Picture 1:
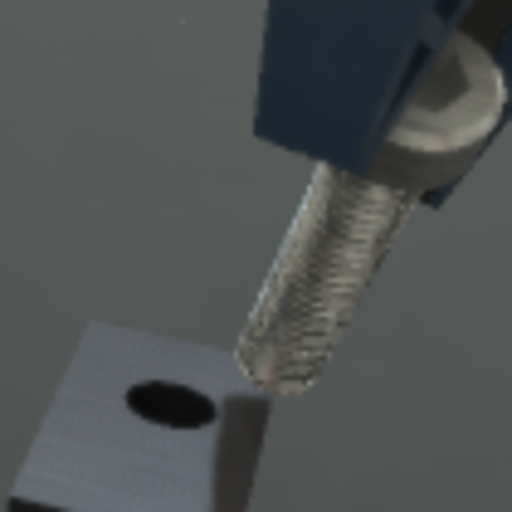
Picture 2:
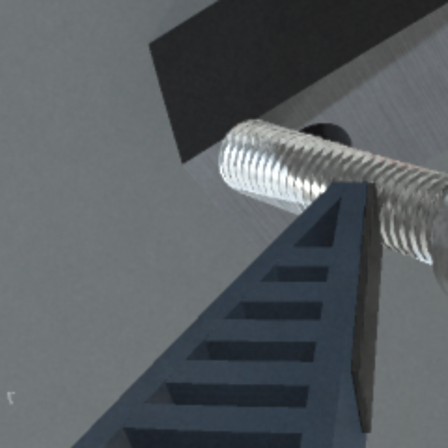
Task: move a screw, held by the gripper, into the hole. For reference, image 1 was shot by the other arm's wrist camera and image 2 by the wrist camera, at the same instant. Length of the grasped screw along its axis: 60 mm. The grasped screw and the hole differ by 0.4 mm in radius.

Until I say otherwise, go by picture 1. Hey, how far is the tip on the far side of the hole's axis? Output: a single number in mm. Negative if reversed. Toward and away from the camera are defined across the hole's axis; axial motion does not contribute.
8
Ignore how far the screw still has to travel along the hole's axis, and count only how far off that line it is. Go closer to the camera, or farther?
Closer.
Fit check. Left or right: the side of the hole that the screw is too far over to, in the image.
Right
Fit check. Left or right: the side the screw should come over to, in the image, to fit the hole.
Left
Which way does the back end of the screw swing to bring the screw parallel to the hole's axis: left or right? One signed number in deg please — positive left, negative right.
6
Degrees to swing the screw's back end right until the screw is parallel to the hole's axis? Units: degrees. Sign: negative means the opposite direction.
-6
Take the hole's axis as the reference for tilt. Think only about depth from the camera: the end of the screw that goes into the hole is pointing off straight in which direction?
Away from the camera
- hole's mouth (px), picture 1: (171, 404)
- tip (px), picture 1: (277, 360)
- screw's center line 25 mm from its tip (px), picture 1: (329, 258)
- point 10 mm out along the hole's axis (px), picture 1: (185, 340)
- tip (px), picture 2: (247, 155)
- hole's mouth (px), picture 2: (316, 153)
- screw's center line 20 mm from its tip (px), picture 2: (324, 181)
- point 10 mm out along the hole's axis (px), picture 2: (334, 189)
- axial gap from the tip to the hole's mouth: 6 mm
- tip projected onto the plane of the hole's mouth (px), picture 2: (239, 133)
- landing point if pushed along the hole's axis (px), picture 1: (267, 397)
